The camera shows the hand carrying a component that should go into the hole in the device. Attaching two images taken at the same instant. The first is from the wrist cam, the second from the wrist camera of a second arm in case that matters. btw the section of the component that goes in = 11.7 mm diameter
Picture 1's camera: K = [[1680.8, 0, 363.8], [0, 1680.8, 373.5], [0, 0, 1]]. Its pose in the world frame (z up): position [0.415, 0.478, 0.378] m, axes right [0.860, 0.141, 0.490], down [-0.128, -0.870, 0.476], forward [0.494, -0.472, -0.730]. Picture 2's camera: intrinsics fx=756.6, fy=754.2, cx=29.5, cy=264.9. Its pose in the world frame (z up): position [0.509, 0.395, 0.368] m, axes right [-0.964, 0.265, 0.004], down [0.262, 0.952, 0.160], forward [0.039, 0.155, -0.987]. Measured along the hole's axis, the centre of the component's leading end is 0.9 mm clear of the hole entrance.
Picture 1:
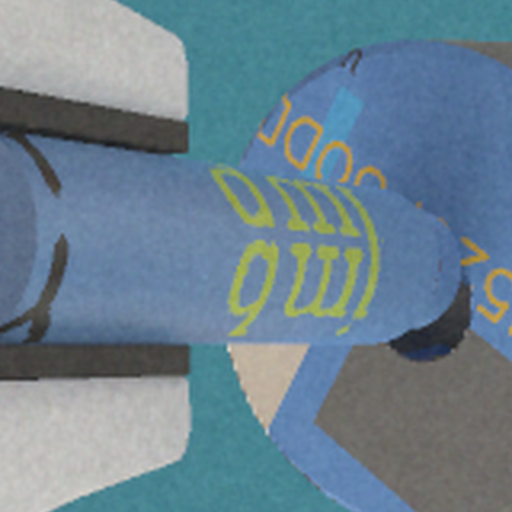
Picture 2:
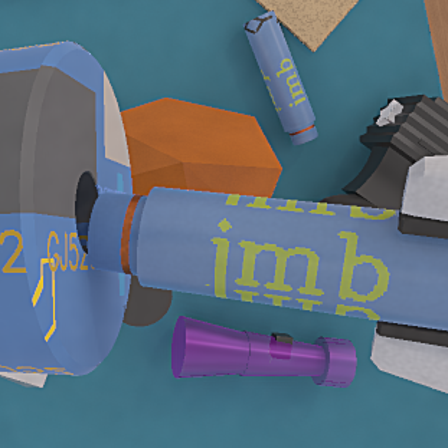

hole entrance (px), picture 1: (418, 299)
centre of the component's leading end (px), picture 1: (411, 269)
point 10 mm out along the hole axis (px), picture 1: (360, 312)
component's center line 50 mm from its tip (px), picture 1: (69, 243)
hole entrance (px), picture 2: (89, 213)
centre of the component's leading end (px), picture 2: (99, 230)
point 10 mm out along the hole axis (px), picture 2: (156, 210)
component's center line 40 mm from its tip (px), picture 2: (392, 266)
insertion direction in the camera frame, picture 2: [-0.92, 0.01, 0.39]
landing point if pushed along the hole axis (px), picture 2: (93, 230)
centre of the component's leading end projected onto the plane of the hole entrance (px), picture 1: (416, 268)
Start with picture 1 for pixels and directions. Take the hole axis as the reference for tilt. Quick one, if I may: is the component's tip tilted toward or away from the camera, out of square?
Away
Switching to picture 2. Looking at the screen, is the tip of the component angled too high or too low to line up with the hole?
Too high
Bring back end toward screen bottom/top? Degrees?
Toward screen top, 9°
